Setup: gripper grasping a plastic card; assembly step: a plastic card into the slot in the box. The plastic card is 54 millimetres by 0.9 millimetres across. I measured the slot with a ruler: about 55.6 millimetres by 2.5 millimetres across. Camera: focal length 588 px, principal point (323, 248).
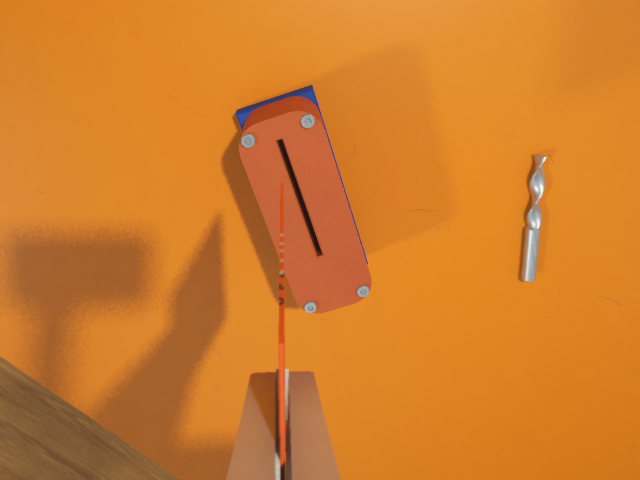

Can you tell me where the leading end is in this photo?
(282, 265)
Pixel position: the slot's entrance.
(300, 200)
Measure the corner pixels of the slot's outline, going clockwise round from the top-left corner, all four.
(276, 141), (282, 139), (322, 255), (317, 257)
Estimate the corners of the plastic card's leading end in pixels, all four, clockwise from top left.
(280, 186), (283, 186), (284, 334), (282, 334)
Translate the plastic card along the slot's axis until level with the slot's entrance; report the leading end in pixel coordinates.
(282, 191)
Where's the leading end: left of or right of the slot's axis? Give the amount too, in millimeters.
7 mm left
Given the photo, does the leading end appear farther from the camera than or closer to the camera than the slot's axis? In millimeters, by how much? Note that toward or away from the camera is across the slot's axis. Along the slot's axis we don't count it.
5 mm closer
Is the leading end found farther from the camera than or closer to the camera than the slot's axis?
Closer
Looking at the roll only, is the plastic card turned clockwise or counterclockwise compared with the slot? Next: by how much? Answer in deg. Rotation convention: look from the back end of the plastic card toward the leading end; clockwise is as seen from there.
19° clockwise
